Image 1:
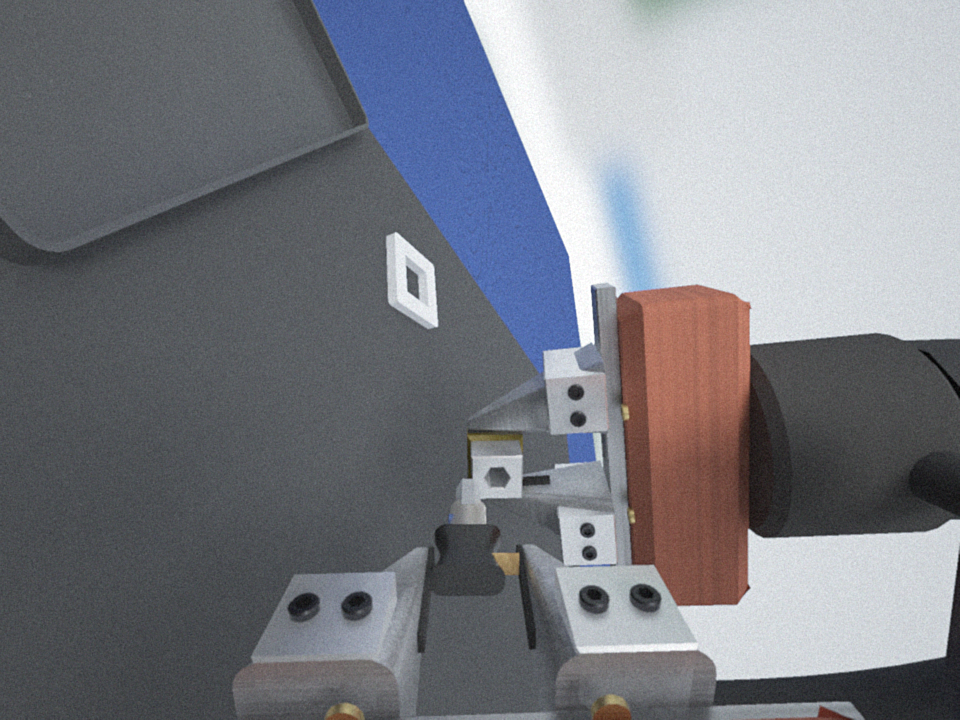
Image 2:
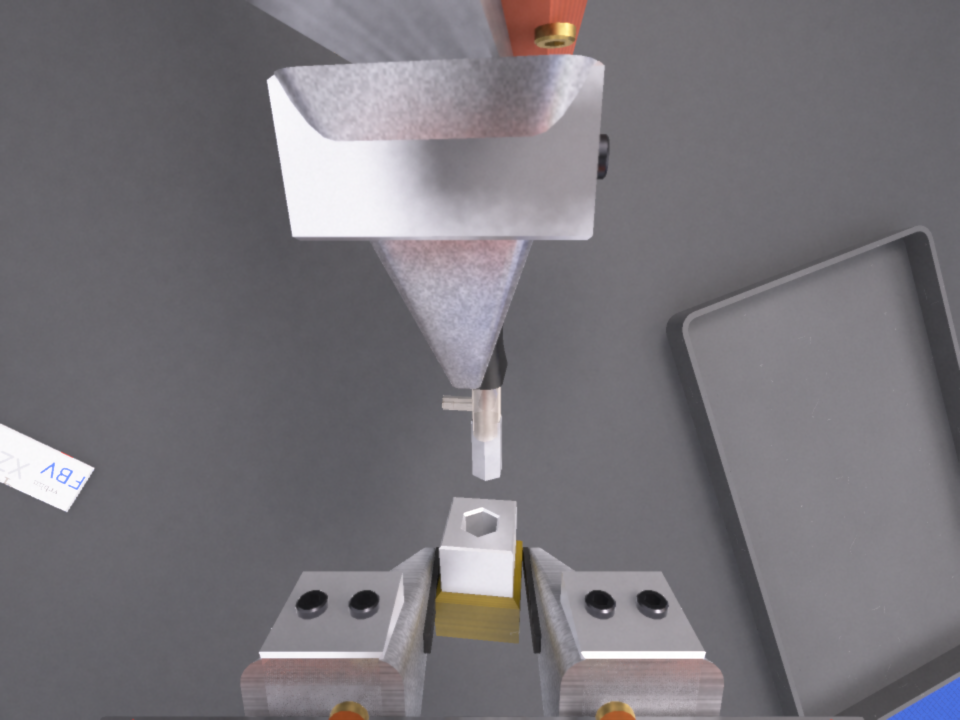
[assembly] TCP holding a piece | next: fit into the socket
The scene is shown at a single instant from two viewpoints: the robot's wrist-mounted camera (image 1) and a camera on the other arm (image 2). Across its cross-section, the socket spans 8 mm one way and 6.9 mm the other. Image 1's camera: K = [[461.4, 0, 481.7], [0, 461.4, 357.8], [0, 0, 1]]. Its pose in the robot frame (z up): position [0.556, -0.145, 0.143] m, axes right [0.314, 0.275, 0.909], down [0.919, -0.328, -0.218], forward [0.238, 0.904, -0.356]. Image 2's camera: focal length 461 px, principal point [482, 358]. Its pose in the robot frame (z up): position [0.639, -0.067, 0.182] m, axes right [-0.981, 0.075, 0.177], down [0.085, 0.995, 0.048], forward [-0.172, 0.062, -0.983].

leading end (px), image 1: [468, 487]
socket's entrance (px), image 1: [497, 478]
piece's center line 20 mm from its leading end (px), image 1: [467, 528]
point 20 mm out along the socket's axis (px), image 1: [501, 515]
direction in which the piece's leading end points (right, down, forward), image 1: [-0.02, -0.24, 0.97]
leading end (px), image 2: [487, 471]
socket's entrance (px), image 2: [480, 521]
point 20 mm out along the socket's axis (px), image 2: [478, 439]
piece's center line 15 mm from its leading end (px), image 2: [486, 411]
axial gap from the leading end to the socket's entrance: 6.3 mm
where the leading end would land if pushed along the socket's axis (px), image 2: [487, 495]
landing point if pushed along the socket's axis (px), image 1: [468, 477]
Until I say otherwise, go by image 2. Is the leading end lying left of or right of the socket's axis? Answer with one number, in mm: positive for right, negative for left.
1.7
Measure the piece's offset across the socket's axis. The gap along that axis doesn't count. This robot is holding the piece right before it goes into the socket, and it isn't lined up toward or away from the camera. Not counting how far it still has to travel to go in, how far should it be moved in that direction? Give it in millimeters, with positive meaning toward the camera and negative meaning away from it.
+8.7 mm
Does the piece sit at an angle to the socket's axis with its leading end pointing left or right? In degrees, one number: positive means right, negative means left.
0
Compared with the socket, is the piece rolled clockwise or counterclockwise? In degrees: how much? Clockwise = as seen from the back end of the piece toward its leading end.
2° clockwise
